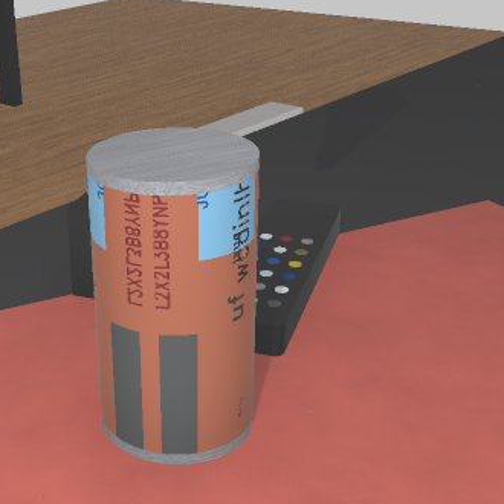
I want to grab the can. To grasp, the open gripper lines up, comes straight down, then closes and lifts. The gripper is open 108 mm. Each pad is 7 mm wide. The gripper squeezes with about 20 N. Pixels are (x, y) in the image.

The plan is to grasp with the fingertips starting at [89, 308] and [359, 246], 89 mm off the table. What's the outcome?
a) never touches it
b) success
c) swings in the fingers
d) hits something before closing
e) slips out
a
